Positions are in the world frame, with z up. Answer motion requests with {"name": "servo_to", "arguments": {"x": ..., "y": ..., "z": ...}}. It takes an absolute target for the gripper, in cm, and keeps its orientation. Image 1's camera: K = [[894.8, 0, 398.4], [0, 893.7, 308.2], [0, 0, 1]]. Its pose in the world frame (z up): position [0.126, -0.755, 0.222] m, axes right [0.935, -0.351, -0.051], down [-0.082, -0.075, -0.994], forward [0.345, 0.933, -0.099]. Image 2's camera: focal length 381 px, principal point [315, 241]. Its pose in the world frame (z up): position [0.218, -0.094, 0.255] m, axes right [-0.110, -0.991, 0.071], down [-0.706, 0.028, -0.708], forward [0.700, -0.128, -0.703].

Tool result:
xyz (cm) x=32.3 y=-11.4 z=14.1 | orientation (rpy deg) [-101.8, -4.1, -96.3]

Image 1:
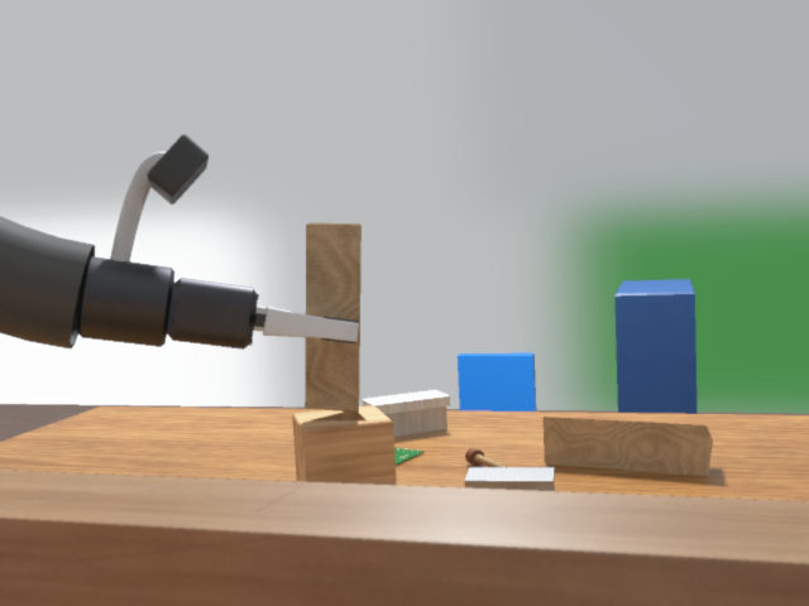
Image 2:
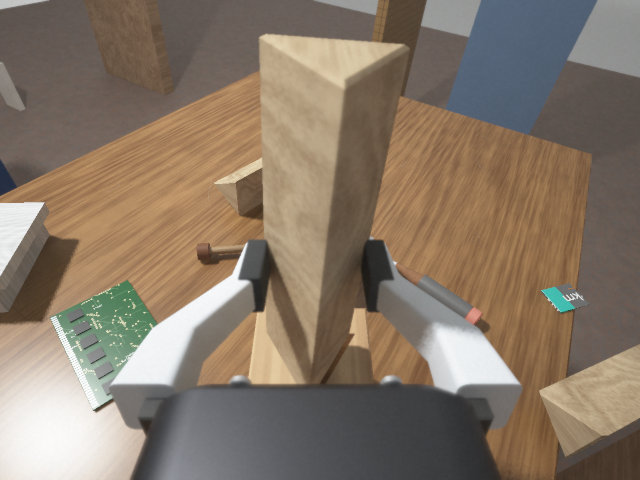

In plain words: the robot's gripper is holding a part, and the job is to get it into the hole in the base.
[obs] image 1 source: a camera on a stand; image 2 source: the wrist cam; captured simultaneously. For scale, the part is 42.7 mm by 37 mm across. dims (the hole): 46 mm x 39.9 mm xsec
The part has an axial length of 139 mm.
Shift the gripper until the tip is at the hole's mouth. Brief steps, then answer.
Now at x=32.3 y=-11.4 z=14.1
Move by x=0.4 y=-0.3 z=-0.7
x: 32.3 + 0.4 = 32.7
y: -11.4 - 0.3 = -11.7
z: 14.1 - 0.7 = 13.4
Final answer: {"name": "servo_to", "arguments": {"x": 32.7, "y": -11.7, "z": 13.4}}
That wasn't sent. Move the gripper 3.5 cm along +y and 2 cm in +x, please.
{"name": "servo_to", "arguments": {"x": 34.3, "y": -7.9, "z": 14.1}}
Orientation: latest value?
[-101.8, -4.1, -96.3]
